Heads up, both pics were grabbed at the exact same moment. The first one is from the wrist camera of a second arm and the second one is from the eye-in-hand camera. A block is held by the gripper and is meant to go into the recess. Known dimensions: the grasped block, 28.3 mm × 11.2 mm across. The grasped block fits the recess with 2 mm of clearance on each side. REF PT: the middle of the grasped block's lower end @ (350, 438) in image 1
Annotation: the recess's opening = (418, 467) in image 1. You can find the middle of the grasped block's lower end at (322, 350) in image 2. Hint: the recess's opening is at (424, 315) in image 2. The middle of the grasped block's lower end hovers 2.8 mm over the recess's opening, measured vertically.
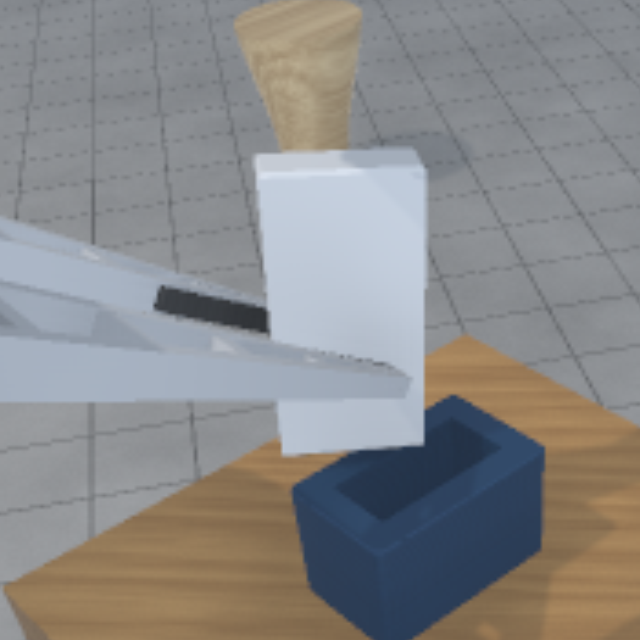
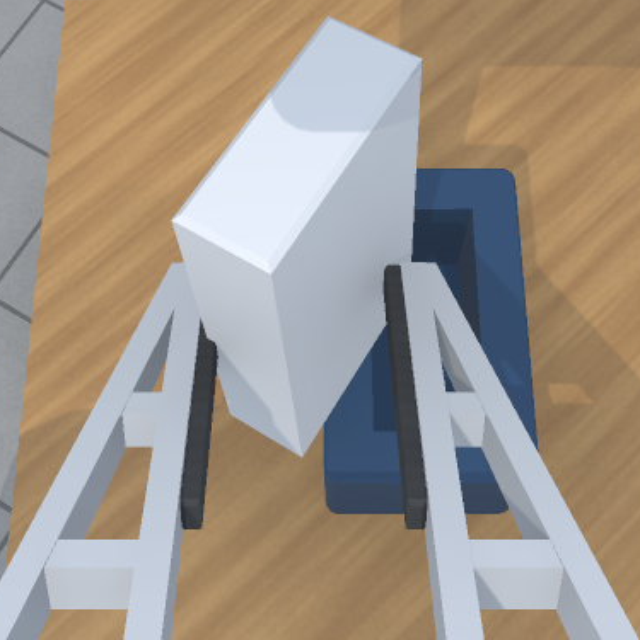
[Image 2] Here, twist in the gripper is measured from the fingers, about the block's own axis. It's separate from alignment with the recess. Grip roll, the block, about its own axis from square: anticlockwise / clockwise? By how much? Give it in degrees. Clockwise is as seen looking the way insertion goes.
Clockwise, 32°
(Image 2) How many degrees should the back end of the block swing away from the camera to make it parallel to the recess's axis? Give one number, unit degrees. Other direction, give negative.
-7
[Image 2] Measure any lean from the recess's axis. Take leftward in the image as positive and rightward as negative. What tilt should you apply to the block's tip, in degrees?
3°
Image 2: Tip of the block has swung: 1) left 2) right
2
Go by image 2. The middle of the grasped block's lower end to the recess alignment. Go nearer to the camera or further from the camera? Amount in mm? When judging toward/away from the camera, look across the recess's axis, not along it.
Further, 7.6 mm
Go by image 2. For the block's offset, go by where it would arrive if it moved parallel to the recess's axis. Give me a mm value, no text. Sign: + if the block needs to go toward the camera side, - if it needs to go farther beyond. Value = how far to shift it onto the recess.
-7.6
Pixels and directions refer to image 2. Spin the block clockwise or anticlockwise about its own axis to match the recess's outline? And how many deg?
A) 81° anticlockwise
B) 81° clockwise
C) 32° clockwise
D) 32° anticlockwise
D
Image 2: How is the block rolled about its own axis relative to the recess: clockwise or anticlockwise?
Clockwise
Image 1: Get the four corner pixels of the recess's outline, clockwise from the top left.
(332, 487), (451, 417), (502, 447), (382, 522)
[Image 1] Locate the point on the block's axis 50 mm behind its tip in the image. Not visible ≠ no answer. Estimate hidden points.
(340, 185)
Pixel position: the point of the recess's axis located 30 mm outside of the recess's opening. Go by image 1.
(408, 334)
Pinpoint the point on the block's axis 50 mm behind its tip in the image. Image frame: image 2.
(303, 155)
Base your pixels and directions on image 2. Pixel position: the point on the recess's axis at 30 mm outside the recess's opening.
(442, 237)
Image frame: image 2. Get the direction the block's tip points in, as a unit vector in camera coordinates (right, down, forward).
[0.05, 0.54, 0.84]
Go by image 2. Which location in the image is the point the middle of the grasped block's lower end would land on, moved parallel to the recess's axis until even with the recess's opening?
(323, 356)
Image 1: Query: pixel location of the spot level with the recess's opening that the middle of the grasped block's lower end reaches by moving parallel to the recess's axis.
(351, 449)
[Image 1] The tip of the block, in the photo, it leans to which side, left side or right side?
left
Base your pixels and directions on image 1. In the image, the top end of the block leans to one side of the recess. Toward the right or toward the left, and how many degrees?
Toward the right, 4°
